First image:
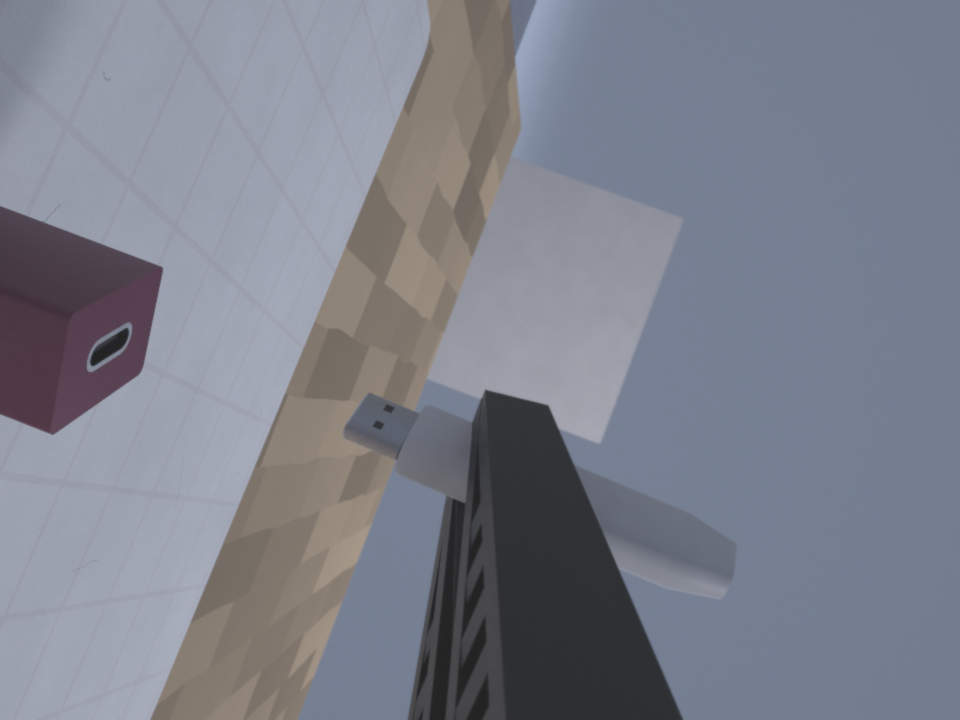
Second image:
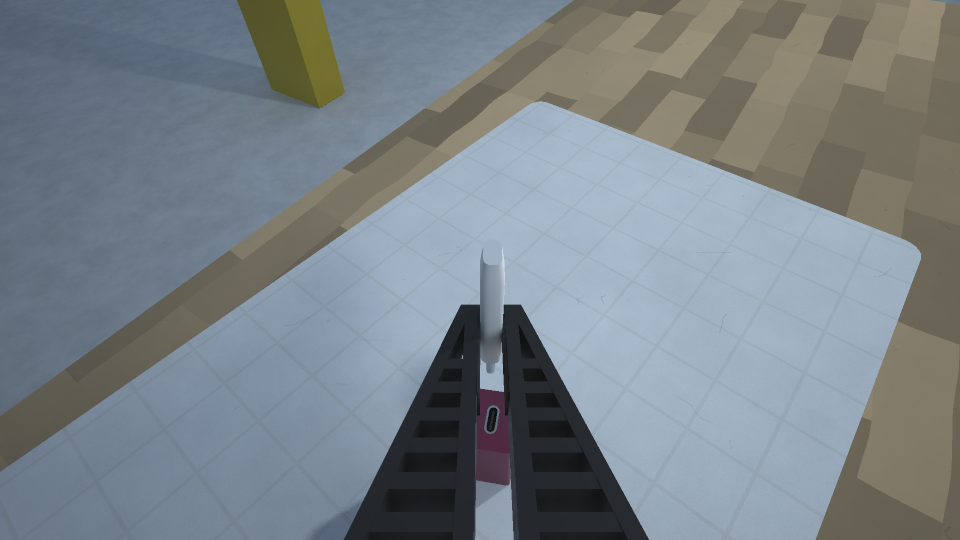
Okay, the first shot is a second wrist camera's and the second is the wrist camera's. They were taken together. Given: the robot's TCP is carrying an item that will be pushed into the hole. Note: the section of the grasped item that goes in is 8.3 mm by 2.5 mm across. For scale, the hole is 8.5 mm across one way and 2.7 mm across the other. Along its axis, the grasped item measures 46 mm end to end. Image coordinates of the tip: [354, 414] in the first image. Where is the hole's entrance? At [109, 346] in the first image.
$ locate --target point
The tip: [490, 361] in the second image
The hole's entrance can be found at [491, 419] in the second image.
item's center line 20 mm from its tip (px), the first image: [513, 480]
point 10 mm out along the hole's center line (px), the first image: [189, 377]
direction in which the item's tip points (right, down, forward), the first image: [-0.92, -0.38, 0.06]
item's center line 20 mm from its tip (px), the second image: [491, 321]
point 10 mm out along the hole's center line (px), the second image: [491, 405]
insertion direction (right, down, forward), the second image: [0.04, 0.65, 0.76]
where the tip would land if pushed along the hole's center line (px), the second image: [492, 405]
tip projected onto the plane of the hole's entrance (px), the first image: [131, 328]
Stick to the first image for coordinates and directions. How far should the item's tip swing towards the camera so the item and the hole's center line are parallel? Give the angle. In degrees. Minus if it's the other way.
-1.0
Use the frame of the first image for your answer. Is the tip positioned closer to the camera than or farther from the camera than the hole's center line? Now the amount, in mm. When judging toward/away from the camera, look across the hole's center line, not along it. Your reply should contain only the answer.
4.0 mm farther
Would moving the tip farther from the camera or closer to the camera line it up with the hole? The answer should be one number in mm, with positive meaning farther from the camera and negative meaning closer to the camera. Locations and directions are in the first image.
-4.0
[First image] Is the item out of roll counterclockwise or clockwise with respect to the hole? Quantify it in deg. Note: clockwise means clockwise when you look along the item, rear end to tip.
10.1 deg counterclockwise
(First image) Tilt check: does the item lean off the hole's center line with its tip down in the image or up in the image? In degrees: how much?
1.8 deg up
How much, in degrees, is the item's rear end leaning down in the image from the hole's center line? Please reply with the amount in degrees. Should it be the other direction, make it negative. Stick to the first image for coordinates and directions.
+1.8
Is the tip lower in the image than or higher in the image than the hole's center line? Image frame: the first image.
higher
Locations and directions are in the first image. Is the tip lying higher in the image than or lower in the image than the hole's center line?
higher
